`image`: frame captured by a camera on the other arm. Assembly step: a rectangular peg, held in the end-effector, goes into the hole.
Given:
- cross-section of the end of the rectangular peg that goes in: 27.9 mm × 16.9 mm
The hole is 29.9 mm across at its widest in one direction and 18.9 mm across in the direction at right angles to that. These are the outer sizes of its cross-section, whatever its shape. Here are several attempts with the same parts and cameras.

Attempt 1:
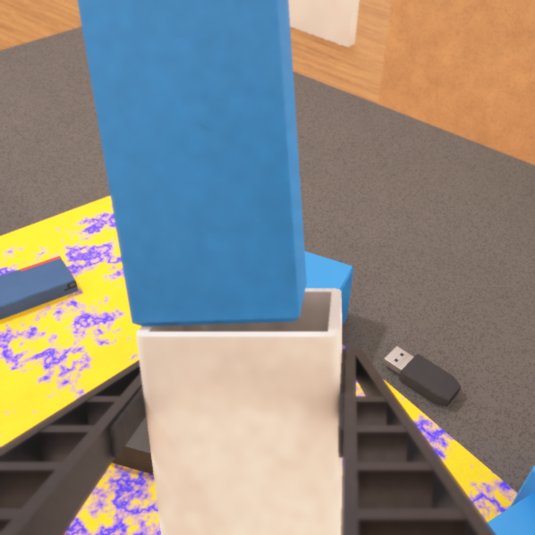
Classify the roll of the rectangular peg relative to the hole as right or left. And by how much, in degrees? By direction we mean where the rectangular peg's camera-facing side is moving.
0°
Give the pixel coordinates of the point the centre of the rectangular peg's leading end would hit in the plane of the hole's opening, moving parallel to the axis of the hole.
(226, 311)

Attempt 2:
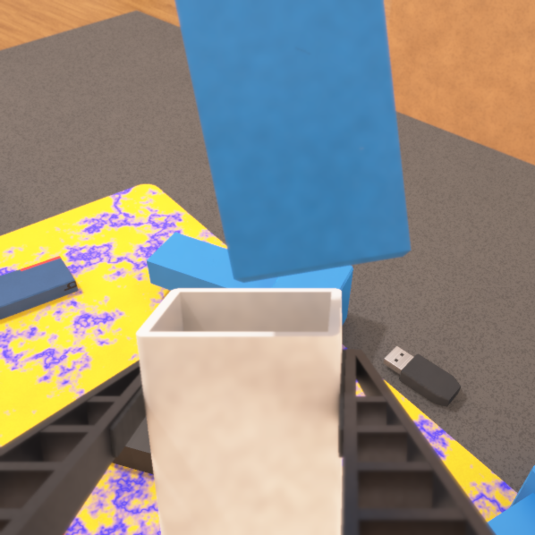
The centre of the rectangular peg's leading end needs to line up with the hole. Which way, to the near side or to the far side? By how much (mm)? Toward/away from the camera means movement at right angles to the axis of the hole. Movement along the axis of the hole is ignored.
Far side, 5.2 mm
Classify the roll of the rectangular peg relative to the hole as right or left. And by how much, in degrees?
Right, 6°
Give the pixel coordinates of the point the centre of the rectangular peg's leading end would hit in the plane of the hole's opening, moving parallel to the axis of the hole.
(322, 317)

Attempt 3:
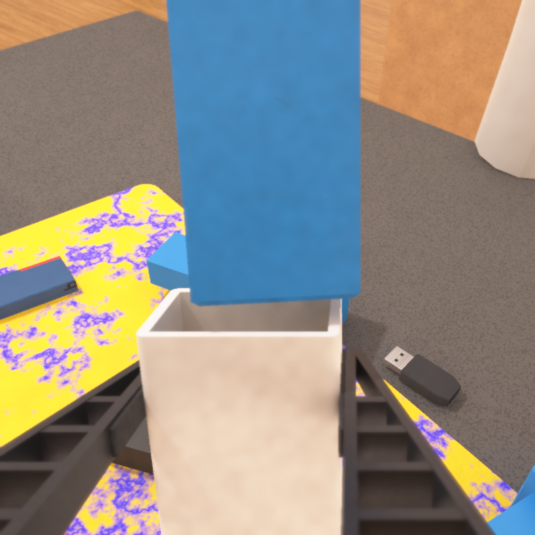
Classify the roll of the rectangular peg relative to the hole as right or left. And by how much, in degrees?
Right, 9°
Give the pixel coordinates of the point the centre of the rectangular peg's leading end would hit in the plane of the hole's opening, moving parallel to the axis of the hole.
(276, 309)

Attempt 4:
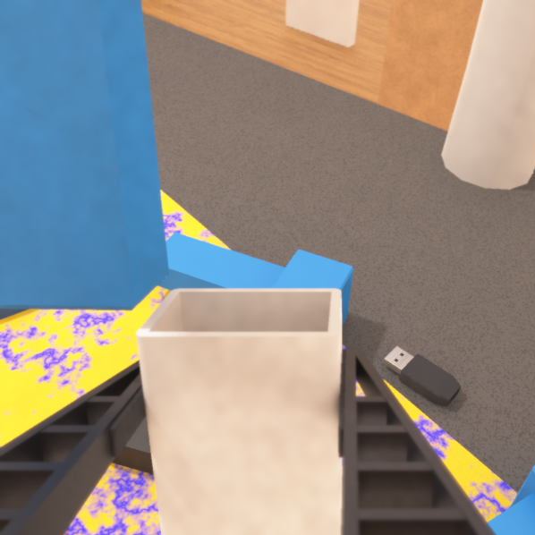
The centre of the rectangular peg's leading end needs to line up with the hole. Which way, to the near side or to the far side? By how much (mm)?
Near side, 10.3 mm
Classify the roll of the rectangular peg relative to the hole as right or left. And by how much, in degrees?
Left, 2°
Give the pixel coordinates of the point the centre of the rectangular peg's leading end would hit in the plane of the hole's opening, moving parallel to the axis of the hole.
(80, 309)

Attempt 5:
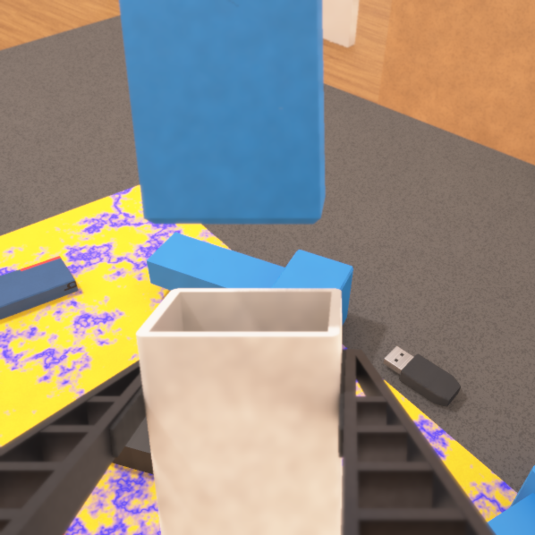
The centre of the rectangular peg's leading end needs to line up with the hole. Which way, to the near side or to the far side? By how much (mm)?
0.0 mm
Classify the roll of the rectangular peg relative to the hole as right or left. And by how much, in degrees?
0°
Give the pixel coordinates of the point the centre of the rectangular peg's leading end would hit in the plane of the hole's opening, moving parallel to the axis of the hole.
(247, 310)

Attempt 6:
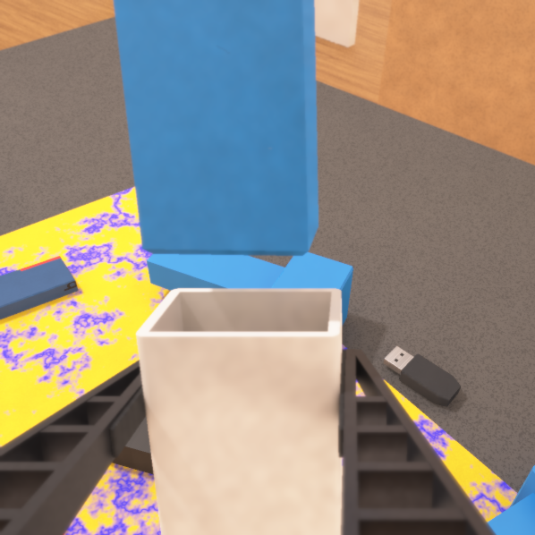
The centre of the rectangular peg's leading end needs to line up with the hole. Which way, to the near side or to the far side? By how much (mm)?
Near side, 3.5 mm
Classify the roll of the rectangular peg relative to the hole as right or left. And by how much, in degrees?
Left, 3°
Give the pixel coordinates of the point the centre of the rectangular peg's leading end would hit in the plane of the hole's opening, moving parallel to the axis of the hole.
(240, 303)

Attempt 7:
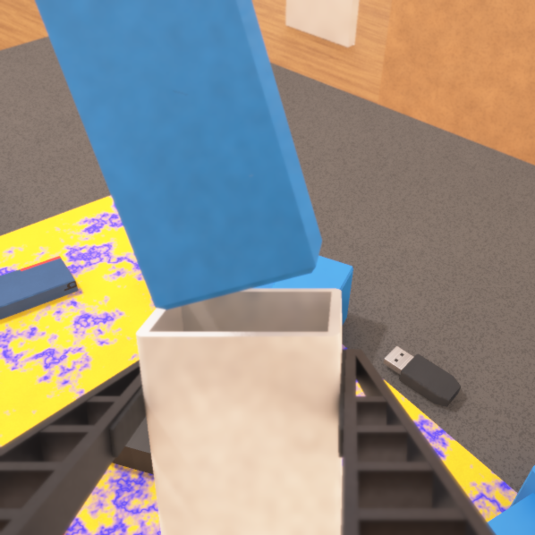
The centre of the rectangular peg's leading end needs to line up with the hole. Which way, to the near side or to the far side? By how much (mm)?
Near side, 0.3 mm
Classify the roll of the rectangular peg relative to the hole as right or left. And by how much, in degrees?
Left, 1°
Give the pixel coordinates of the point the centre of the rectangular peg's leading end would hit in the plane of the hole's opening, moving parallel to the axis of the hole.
(248, 309)

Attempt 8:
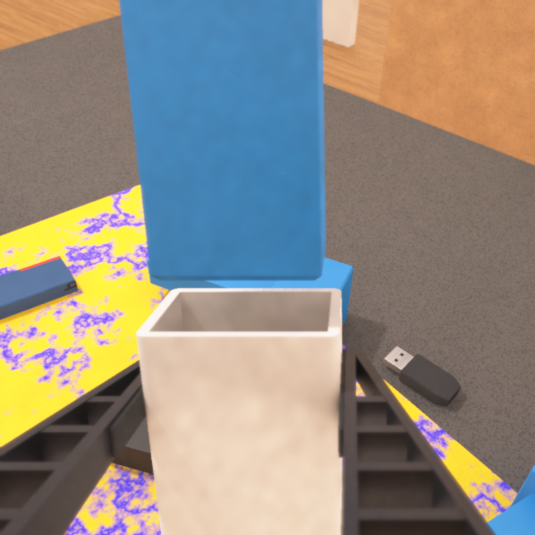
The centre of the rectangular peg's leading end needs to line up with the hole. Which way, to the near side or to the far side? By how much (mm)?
Near side, 0.1 mm
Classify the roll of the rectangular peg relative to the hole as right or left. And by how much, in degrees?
0°
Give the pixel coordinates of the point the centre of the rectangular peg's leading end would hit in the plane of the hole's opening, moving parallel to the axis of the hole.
(247, 309)
